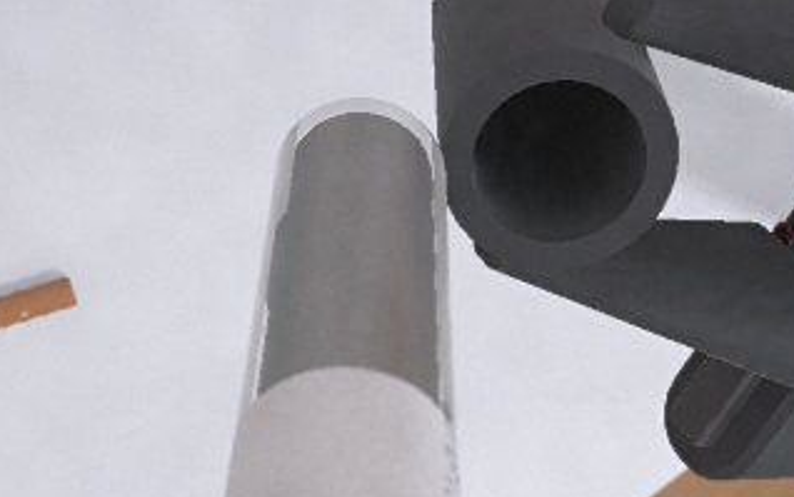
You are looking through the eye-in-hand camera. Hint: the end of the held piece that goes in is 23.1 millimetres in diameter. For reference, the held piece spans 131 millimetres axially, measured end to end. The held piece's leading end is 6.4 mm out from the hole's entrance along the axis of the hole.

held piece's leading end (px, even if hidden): (360, 173)
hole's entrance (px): (558, 163)
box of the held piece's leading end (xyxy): [284, 102, 436, 240]
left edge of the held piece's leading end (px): (285, 180)
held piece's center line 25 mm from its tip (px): (355, 265)
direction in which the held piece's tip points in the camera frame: [0.03, -0.58, 0.81]
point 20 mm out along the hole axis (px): (572, 227)
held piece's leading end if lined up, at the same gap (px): (562, 183)
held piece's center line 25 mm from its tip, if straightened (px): (355, 258)
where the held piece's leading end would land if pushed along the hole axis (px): (361, 154)

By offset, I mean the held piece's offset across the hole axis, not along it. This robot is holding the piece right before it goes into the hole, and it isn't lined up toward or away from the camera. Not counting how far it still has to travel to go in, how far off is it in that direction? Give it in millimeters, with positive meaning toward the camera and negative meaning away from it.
+4.2 mm

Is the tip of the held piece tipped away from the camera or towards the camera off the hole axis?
towards

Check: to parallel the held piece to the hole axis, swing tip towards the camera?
no
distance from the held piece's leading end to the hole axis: 2.77 cm
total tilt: 2.1 degrees
